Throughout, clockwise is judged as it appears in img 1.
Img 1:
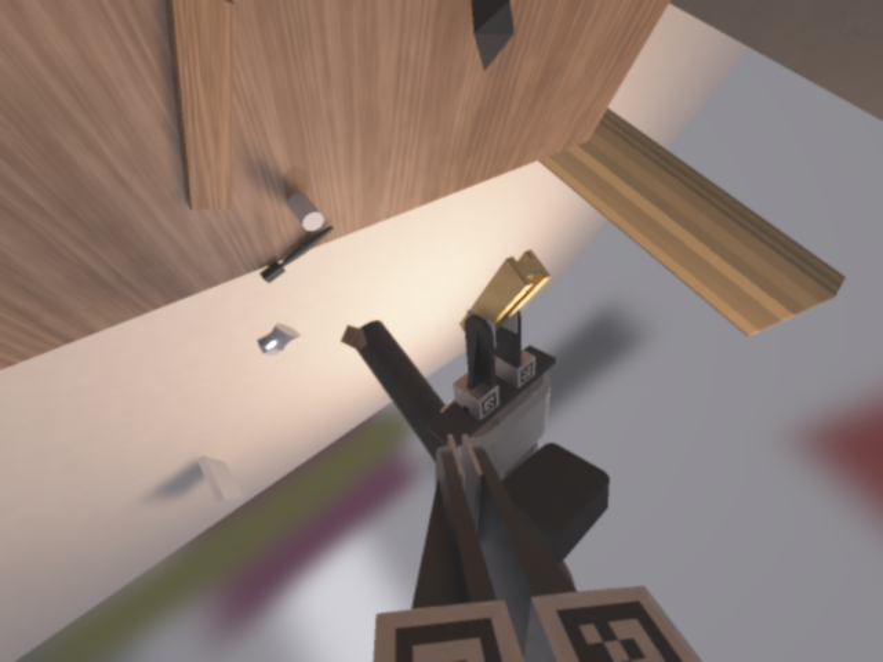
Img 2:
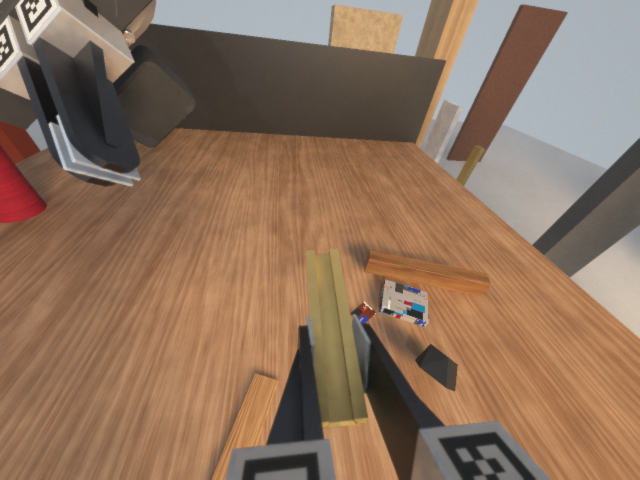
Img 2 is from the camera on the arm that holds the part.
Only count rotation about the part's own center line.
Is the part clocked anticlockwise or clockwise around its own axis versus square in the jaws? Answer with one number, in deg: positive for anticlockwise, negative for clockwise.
-7
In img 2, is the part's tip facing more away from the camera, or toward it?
away
